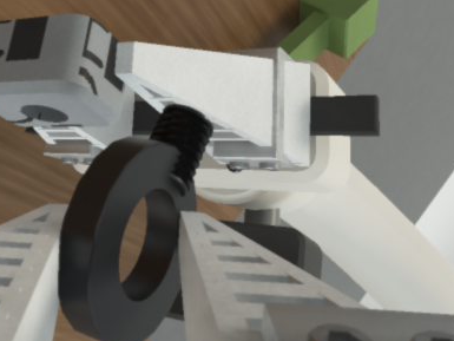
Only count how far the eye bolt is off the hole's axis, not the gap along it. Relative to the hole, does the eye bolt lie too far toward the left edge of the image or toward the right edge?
It lies too far toward the right edge.
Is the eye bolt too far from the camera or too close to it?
Too close to the camera, by 20 mm.
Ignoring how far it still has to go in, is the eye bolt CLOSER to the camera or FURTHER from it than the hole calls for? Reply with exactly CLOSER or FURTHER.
CLOSER
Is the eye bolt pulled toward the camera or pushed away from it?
pulled
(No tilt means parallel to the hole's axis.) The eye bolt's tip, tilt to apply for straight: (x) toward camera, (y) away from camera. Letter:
x
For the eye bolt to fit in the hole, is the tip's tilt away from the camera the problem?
Yes
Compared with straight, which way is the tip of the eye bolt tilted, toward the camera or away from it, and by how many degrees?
Away from the camera, 8°
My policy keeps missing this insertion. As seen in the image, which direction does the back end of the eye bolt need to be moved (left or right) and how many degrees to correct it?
Right, 16 degrees
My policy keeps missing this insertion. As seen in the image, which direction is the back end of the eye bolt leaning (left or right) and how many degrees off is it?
Left, 16 degrees
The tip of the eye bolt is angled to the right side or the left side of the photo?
It is angled to the right side.
